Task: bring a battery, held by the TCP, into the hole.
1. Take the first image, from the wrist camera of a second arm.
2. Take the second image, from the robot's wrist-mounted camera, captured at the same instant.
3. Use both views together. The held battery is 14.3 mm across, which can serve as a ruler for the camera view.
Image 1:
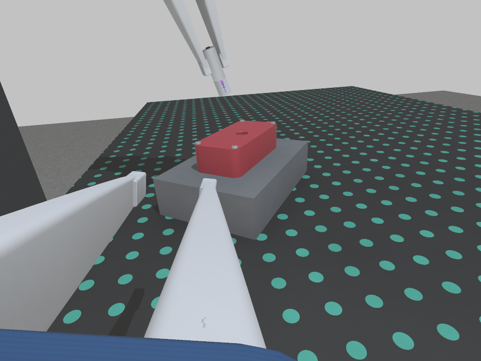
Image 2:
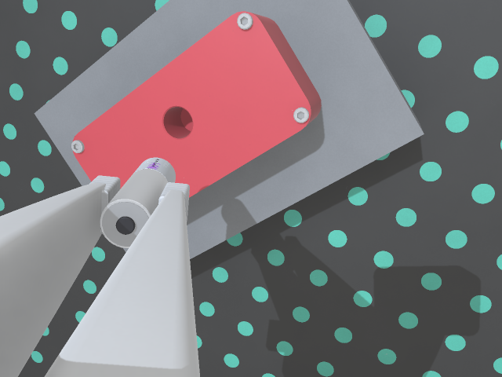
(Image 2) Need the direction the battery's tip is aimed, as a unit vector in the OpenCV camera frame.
[-0.03, -0.29, 0.96]

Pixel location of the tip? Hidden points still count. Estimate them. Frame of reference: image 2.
(156, 175)

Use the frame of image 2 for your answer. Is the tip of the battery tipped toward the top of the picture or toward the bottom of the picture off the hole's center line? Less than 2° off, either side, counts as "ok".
Up

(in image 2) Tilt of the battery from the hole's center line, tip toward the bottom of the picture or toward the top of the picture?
Up

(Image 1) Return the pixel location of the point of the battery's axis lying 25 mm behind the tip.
(216, 71)

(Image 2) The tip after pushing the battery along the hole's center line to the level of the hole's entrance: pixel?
(202, 151)

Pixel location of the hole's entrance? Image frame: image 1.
(241, 133)

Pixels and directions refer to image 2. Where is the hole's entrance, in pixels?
(177, 123)

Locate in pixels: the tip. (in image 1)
(224, 93)

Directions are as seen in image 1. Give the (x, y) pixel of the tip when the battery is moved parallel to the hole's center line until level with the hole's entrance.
(227, 132)

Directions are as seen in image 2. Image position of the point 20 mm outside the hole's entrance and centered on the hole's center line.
(157, 129)

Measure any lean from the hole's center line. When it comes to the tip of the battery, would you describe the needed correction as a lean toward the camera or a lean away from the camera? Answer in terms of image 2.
Toward

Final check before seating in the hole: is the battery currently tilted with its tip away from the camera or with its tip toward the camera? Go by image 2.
It is tilted with its tip 16° away from the camera.

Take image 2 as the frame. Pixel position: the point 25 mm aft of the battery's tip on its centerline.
(143, 196)

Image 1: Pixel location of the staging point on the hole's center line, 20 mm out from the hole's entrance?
(240, 116)

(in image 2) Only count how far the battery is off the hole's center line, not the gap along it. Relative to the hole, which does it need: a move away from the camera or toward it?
away

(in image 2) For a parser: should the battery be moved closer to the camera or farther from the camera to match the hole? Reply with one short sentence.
It should be moved farther from the camera.
